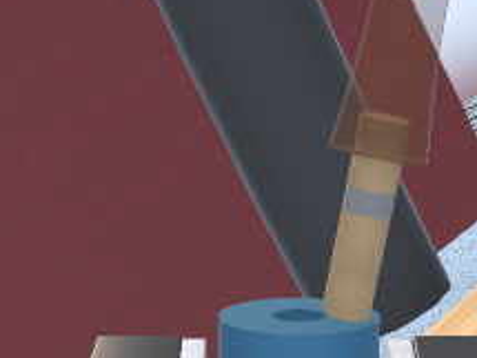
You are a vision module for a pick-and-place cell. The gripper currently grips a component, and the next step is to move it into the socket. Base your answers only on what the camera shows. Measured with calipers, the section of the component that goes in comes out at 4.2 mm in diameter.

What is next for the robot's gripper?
Swing the component's rear end 10° left and 4° to the far side, pivoting on its tip. Shift the component 4 mm left and 2 mm to the far side. Then guide it straight in.
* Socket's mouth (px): (299, 315)
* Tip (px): (345, 313)
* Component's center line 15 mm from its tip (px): (381, 141)
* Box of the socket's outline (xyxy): [272, 309, 326, 321]
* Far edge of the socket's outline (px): (299, 309)
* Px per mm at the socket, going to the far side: 2.6
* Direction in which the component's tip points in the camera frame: [-0.17, 0.92, 0.35]
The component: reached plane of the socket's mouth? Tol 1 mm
Yes
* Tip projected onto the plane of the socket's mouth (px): (345, 319)
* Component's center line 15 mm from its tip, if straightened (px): (348, 136)
